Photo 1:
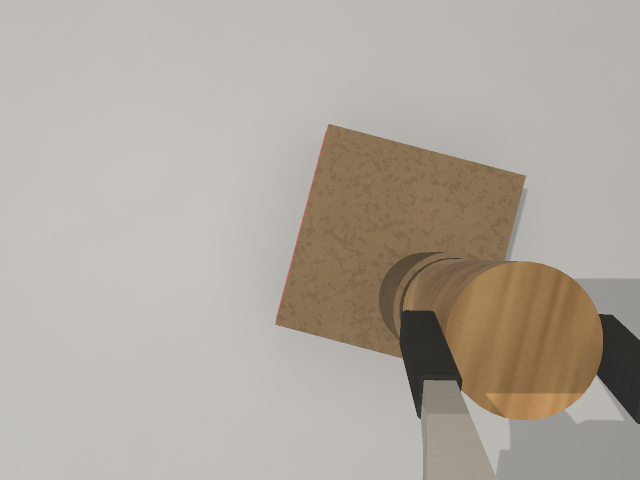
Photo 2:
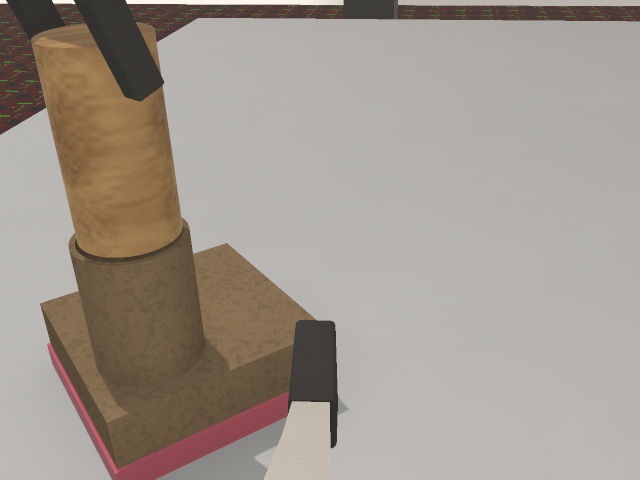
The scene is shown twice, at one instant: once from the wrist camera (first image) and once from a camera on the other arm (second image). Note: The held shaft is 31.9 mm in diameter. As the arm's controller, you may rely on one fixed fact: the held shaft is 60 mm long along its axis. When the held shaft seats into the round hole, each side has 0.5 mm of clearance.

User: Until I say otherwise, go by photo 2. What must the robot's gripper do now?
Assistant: It's lined up and straight, so guide it straight in.
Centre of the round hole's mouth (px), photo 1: (453, 311)
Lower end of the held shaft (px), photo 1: (455, 311)
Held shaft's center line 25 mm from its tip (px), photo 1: (477, 320)
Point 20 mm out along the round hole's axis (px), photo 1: (469, 318)
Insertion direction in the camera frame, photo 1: [0.00, 0.02, 1.00]
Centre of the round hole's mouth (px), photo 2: (129, 235)
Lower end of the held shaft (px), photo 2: (130, 231)
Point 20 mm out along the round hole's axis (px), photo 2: (119, 176)
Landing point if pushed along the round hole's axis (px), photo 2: (131, 235)
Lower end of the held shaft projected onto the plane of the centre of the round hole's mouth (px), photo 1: (454, 310)
